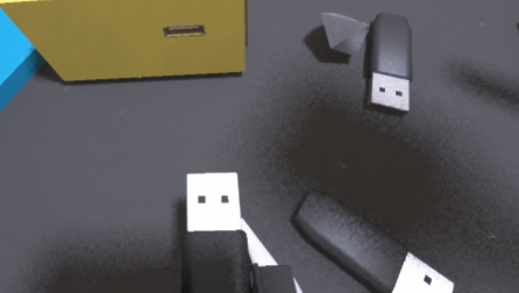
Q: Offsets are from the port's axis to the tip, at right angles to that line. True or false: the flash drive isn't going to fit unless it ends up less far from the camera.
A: False

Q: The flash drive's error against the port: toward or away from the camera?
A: Toward

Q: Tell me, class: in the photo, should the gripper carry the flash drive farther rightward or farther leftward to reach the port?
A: It should carry it farther leftward.

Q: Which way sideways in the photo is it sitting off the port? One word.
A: right

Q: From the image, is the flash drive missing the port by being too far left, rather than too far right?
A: No
